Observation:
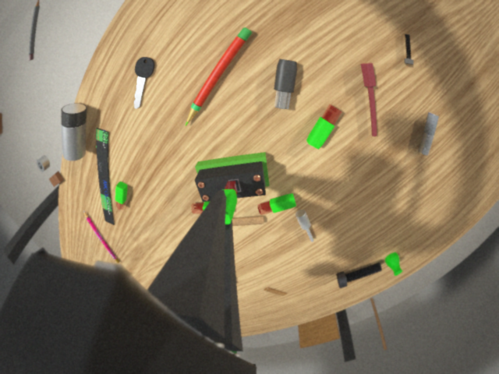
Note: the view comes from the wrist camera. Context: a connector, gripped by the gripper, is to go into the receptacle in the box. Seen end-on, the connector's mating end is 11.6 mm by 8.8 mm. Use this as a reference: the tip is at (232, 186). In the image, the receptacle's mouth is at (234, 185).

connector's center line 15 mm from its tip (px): (229, 196)
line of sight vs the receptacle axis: 35°
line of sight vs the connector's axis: 35°
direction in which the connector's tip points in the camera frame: [0.10, -0.54, 0.83]
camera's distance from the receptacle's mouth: 17.8 cm
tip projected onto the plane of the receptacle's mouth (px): (232, 185)
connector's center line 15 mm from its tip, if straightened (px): (230, 196)

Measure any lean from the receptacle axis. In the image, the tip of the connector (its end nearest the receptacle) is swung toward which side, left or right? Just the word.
right

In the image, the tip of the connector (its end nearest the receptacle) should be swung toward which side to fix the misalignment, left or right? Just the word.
left

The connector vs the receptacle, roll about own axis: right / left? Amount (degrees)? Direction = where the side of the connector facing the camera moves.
1° right
